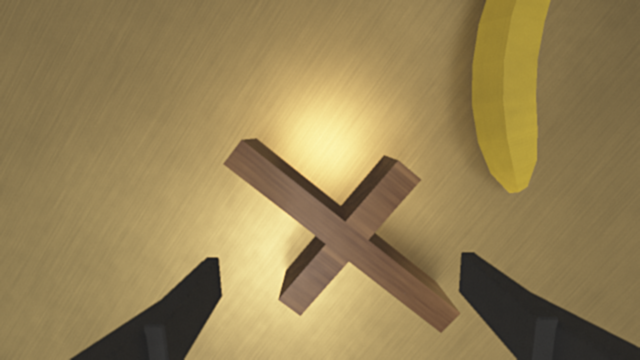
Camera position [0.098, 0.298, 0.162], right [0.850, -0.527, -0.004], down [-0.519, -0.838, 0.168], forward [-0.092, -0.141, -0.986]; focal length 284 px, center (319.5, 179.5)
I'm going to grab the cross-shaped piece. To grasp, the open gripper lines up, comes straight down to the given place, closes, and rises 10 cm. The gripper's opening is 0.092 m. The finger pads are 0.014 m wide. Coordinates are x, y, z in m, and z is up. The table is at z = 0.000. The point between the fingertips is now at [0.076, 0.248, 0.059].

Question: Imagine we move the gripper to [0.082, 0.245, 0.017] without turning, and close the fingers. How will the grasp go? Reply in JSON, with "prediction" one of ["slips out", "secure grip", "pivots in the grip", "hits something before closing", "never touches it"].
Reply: {"prediction": "secure grip"}
